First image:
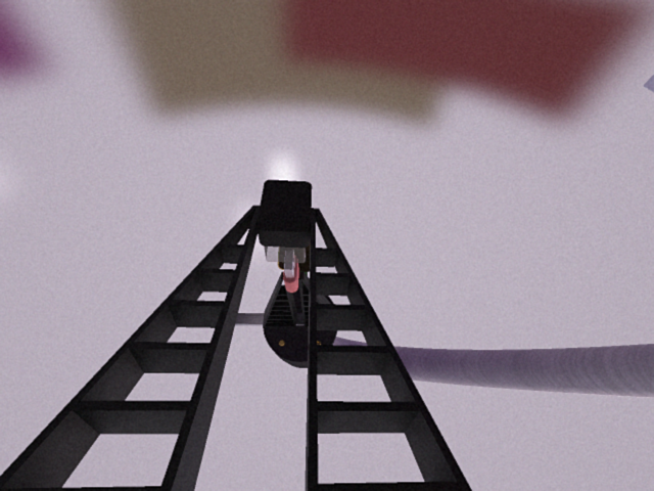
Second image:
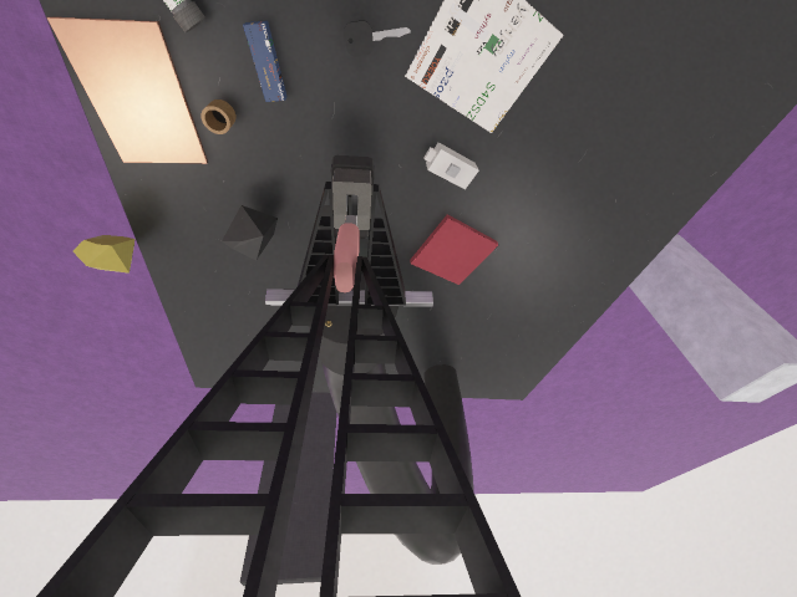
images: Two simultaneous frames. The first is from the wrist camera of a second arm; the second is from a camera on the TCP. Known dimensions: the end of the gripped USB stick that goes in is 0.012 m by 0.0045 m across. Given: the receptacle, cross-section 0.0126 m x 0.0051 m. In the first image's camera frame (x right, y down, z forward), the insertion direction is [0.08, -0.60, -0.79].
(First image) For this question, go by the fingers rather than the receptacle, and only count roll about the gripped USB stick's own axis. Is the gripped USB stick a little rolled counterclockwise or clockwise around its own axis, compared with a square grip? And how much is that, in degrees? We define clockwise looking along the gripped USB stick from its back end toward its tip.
0°
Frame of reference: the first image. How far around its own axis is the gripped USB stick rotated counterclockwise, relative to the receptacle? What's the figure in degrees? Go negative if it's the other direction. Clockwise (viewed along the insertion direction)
0
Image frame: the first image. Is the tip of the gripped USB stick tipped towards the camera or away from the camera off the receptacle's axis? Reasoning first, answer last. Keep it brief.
Tip at (288, 259)
30 mm back along its center line: (292, 279)
If it were straight, that would be at (289, 285)
The difference has a component of 5.3 px away from the camera
At about 1.44 px/mm, that's 5.3 / 1.44 = 3.7 mm
Its back end leans asin(3.7 / 30) = 7° that way, so its tip points towards the camera
Answer: Towards
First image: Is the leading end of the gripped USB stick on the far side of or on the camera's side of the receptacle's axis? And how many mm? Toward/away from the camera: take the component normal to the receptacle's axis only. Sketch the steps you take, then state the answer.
Tip at (288, 259), receptacle at (287, 239)
Gap along the axis ≈ 22.1 mm
Pushed straight in, it lands at (287, 233)
Its miss has a component of 5.9 px away from the camera
Scale that way ≈ 1.72 px/mm
Offset = 5.9 / 1.72 = 3.4 mm
Answer: 3.4 mm to the far side
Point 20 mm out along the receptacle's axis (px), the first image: (288, 262)
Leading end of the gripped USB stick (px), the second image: (351, 228)
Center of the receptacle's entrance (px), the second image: (352, 207)
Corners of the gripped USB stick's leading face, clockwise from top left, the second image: (345, 214), (357, 215), (356, 242), (345, 241)
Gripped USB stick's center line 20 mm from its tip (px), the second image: (347, 254)
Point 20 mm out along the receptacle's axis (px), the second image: (351, 232)
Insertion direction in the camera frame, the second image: [-0.07, -0.70, 0.71]
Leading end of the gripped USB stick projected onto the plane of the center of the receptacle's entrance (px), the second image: (352, 200)
